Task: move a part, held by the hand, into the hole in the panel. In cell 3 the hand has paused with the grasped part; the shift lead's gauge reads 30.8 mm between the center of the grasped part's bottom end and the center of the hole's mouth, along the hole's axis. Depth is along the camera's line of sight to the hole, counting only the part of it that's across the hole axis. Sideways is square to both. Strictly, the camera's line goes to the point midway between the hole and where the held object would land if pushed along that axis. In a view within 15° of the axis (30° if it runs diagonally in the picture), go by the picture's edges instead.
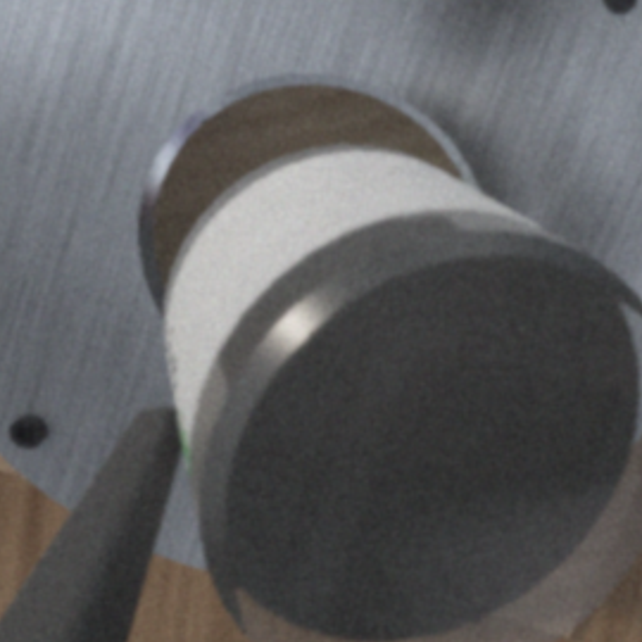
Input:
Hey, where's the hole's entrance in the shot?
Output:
(317, 246)
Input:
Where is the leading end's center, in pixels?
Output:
(345, 307)
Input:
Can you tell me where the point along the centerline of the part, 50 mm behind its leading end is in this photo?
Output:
(449, 448)
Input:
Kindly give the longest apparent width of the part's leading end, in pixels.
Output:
317 px
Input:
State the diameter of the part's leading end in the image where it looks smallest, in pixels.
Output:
286 px
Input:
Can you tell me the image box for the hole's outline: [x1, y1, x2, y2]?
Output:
[151, 85, 478, 394]
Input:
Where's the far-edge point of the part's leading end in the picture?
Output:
(272, 443)
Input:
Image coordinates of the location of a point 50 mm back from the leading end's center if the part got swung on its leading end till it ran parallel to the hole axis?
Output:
(266, 464)
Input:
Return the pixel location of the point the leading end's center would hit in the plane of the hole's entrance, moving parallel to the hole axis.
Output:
(372, 254)
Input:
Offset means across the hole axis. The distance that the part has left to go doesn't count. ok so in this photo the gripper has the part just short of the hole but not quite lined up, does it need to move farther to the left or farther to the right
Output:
farther to the left
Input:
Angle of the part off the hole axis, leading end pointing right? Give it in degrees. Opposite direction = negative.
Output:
-17.8
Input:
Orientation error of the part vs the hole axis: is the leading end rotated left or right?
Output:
Left
